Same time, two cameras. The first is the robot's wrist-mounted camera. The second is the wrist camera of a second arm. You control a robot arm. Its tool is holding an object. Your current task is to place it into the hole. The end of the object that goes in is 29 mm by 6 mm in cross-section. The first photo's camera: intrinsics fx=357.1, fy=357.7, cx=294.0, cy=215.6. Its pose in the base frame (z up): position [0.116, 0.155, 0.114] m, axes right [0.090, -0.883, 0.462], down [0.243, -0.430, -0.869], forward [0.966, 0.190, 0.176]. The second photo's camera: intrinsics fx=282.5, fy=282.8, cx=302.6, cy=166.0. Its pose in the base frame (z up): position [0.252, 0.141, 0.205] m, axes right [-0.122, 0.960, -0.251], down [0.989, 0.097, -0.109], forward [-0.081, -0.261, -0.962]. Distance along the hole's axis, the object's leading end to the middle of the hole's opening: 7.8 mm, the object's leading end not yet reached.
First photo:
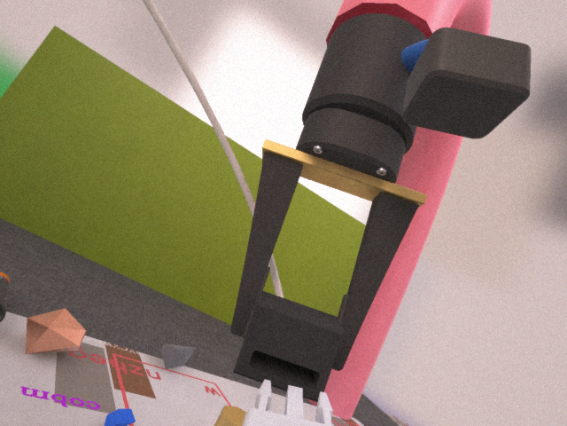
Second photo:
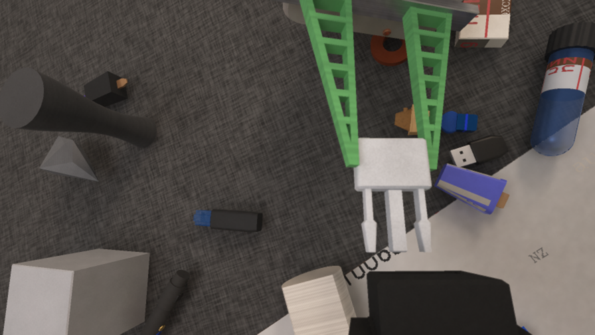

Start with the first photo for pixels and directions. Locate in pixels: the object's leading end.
(293, 393)
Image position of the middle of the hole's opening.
(284, 369)
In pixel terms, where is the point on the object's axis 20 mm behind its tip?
(293, 419)
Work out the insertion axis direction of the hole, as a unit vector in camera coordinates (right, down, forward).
[0.00, 0.04, 1.00]
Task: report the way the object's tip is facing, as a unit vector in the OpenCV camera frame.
[0.01, 0.04, 1.00]
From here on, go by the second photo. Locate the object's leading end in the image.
(398, 252)
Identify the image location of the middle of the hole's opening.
(418, 272)
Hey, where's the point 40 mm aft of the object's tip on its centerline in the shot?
(390, 160)
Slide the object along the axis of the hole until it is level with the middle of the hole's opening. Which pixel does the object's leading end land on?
(400, 271)
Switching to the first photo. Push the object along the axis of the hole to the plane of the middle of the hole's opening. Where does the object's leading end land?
(293, 385)
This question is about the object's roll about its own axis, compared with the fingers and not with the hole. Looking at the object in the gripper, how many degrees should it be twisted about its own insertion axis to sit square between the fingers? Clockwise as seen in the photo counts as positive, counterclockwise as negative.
-11°
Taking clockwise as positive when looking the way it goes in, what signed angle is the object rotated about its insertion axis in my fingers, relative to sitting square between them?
11°
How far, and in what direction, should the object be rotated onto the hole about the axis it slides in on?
7 degrees clockwise
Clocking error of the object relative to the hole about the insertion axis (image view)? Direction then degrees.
CCW 7 deg
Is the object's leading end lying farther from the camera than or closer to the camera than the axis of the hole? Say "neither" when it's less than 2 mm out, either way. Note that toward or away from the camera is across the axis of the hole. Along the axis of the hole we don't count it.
farther
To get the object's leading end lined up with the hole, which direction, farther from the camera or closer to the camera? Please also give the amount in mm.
closer, 6.5 mm
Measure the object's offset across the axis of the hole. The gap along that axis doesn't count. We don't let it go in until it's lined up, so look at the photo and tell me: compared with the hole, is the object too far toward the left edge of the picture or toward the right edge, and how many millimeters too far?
Toward the right edge, 4.2 mm
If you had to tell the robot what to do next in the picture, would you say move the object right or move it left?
I'd say move it left.
